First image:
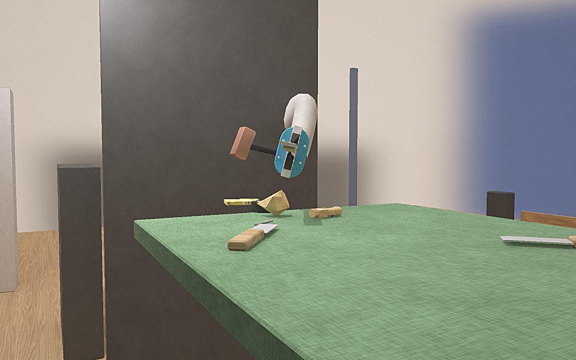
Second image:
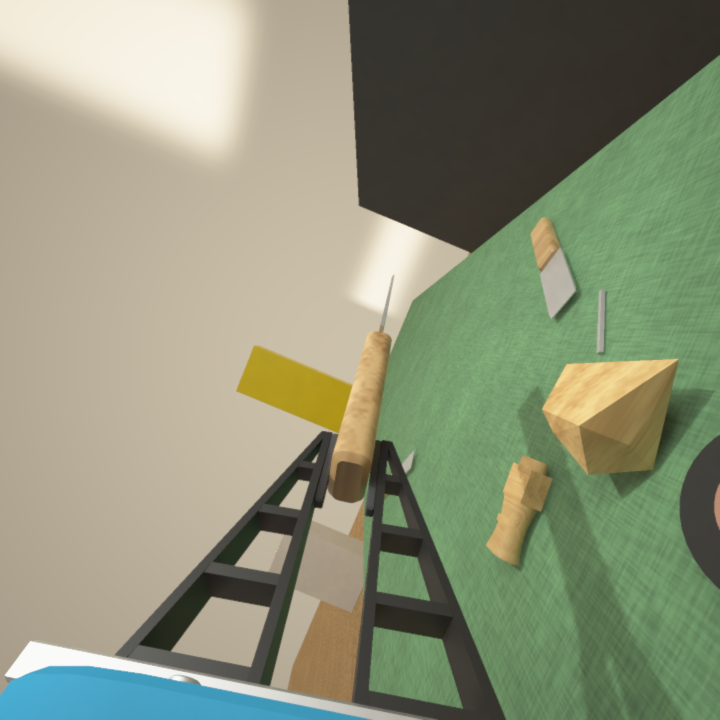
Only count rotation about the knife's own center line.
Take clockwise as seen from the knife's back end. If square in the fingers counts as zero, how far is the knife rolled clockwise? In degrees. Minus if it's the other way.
+3.2
